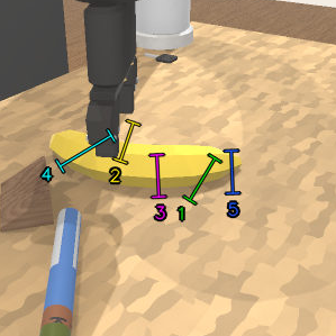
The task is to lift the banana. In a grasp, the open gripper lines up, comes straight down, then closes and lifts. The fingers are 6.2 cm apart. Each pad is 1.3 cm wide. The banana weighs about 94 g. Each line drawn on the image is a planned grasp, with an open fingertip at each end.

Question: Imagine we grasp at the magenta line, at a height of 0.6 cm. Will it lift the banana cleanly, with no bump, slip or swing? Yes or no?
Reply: Yes
